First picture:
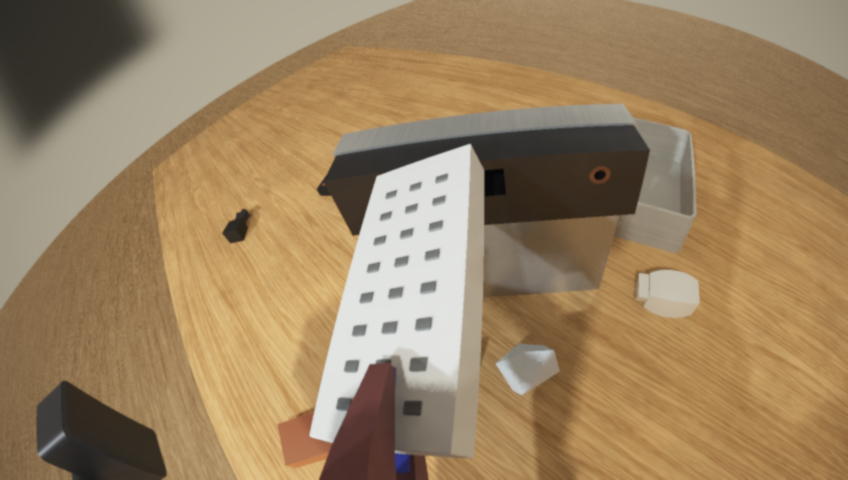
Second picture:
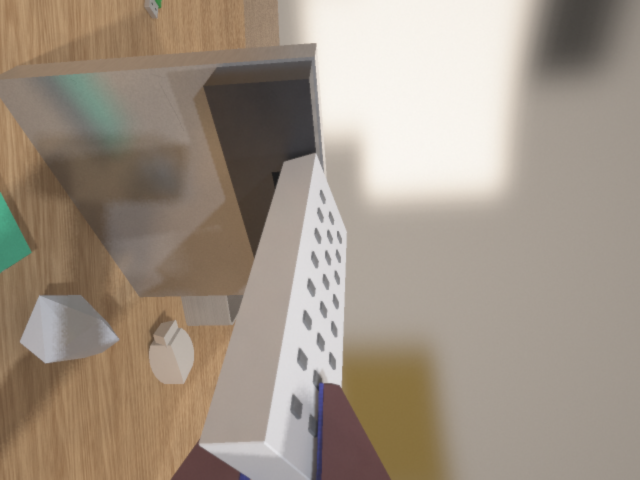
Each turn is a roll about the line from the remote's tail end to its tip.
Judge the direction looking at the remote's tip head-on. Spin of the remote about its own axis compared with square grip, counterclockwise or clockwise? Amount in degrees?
clockwise, 15.1 degrees
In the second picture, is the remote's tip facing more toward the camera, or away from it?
away
